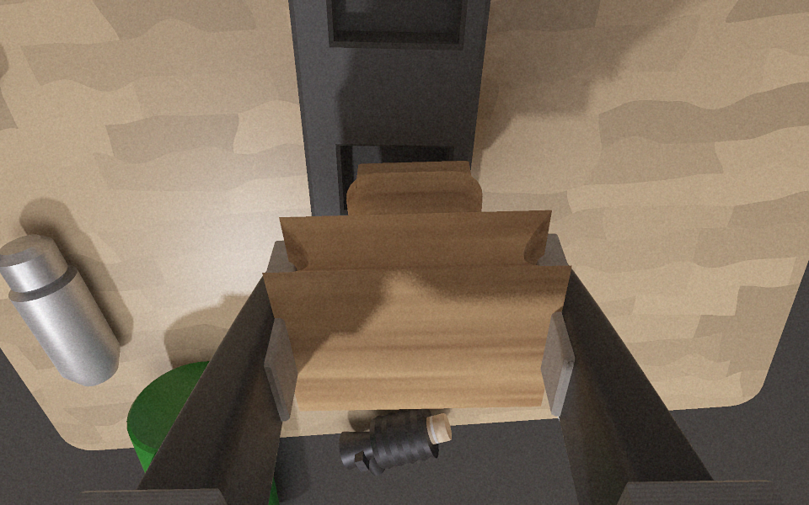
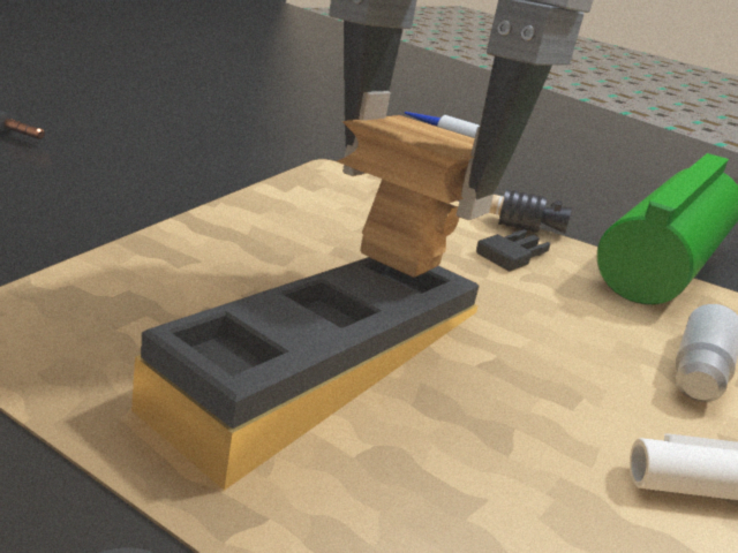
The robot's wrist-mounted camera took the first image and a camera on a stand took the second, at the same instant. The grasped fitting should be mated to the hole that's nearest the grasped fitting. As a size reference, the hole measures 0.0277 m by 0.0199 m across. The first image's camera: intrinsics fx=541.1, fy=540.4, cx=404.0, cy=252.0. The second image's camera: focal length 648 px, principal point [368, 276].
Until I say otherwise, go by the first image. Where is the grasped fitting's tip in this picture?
[414, 193]
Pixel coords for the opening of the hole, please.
[394, 182]
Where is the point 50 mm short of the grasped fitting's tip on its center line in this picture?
[417, 340]
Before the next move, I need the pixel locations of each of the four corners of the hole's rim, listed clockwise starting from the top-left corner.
[339, 147], [450, 149], [444, 213], [343, 212]
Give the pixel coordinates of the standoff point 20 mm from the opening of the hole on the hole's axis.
[393, 228]
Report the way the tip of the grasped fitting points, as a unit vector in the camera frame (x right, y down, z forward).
[0.00, -0.64, 0.77]
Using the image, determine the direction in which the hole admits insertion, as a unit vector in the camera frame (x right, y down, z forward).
[0.00, -0.64, 0.77]
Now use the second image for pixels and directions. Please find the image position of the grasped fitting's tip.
[399, 259]
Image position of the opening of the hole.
[406, 272]
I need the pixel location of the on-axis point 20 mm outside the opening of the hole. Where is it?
[416, 227]
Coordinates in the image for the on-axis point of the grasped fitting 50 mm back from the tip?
[424, 139]
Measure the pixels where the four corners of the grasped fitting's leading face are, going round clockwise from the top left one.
[361, 253], [386, 244], [437, 266], [414, 277]
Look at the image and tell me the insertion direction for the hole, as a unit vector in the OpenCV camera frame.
[-0.17, 0.89, 0.41]
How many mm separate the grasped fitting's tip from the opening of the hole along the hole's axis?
3 mm
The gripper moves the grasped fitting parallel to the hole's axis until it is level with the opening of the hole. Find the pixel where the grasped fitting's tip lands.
[398, 267]
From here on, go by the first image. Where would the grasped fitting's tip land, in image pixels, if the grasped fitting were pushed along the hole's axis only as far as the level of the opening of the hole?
[414, 186]
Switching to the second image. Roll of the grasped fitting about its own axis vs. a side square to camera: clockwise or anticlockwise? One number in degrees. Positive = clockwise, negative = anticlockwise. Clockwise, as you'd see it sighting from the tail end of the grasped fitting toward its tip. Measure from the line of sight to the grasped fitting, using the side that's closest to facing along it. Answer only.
29
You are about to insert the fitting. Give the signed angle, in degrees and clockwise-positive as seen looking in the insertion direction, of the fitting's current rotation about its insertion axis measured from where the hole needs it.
-3°
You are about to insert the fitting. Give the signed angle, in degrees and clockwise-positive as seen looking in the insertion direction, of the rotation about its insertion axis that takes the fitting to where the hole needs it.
+3°
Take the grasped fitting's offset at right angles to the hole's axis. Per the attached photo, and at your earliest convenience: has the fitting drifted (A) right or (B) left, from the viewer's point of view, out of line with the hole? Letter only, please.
B
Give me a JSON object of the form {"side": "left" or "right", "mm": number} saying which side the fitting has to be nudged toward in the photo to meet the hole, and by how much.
{"side": "right", "mm": 4}
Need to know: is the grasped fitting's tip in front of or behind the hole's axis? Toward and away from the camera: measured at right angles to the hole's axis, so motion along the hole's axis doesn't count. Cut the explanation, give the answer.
behind
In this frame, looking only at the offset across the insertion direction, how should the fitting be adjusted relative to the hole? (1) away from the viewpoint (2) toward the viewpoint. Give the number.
2
